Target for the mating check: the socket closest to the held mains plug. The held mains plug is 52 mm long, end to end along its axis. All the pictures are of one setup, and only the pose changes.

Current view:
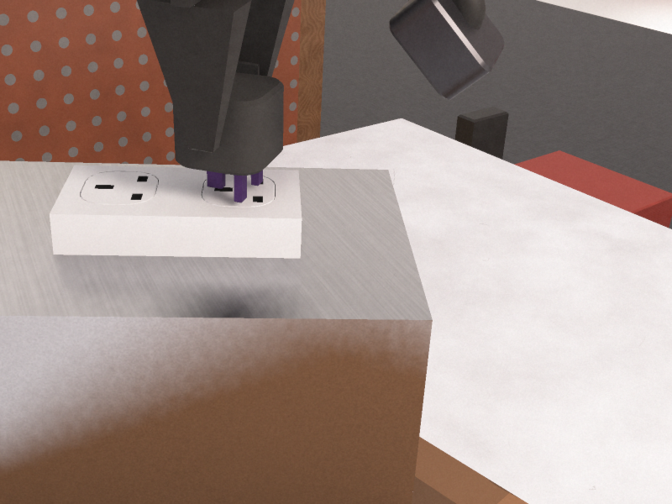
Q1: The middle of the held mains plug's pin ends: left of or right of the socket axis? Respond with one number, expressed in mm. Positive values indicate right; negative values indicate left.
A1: -4.0
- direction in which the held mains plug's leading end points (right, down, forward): [-0.04, 0.89, 0.45]

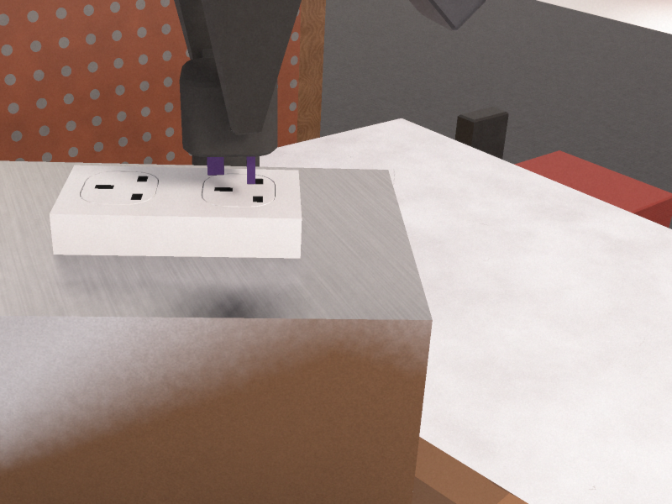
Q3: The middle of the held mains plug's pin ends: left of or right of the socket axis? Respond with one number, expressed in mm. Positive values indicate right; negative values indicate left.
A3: -3.6
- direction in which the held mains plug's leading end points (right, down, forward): [-0.03, 0.89, 0.45]
